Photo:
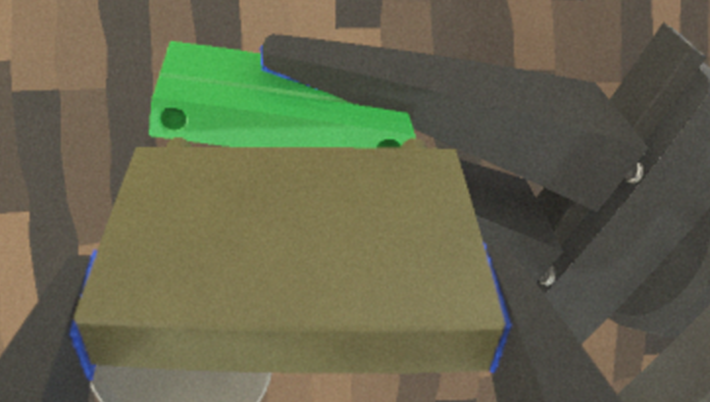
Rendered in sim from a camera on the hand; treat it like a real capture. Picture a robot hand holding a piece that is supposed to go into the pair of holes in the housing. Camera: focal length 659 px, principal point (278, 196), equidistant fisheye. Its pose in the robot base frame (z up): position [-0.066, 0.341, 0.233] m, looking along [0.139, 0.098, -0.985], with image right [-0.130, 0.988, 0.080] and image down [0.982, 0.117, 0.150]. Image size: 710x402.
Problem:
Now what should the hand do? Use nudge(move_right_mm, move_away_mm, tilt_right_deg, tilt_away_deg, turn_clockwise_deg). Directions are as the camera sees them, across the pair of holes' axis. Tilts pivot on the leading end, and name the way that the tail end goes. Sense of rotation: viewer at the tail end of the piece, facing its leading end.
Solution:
nudge(-2.1, 2.4, 3, 1, 11)
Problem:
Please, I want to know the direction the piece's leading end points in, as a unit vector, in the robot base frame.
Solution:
[-0.50, 0.05, -0.87]
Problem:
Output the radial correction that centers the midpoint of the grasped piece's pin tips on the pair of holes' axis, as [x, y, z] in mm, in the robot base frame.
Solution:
[2.3, -1.7, -1.4]
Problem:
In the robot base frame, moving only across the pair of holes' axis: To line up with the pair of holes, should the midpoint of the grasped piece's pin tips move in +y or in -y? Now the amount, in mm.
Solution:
1.7 mm -y
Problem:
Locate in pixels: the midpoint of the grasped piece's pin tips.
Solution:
(295, 146)
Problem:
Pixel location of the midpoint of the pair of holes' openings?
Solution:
(283, 134)
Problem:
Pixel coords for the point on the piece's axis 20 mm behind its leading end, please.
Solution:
(292, 224)
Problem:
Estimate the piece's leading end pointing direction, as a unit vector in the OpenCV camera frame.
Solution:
[0.04, -0.61, 0.79]
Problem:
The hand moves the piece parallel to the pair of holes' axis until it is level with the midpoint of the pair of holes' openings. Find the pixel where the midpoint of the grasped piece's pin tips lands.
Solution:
(294, 123)
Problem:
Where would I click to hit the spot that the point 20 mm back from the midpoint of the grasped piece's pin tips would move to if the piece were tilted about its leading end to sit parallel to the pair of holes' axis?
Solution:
(299, 226)
